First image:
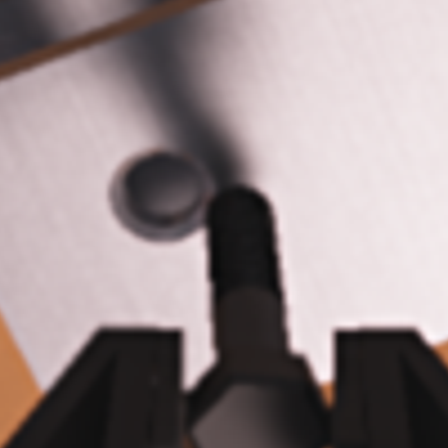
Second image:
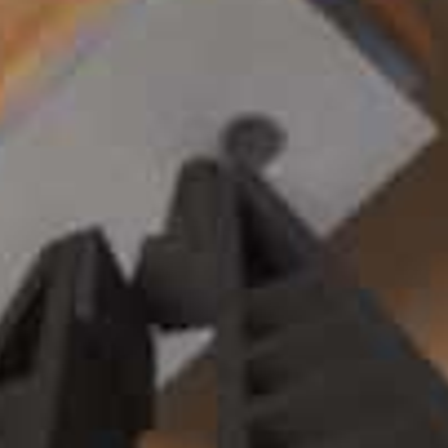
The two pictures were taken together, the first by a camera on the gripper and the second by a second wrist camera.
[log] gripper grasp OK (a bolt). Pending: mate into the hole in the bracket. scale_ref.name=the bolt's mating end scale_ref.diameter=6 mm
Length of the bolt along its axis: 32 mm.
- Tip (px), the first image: [239, 215]
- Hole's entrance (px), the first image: [162, 196]
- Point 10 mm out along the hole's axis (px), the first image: [157, 252]
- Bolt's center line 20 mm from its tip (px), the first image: [251, 346]
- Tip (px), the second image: [202, 180]
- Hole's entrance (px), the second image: [252, 148]
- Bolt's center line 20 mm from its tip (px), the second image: [187, 245]
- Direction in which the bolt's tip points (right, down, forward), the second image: [0.05, -0.38, 0.93]
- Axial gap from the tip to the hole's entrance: 0.37 cm
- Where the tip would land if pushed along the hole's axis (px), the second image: [203, 168]
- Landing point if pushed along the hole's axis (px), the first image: [239, 195]

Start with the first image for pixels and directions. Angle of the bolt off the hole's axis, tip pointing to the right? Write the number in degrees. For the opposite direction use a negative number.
-3

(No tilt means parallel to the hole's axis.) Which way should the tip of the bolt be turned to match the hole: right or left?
Right

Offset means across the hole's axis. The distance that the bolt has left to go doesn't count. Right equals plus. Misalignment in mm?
6.2 mm

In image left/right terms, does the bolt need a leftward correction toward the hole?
Yes

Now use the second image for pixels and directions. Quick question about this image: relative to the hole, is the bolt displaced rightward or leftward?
It's displaced leftward.

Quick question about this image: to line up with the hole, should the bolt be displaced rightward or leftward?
It should be displaced rightward.
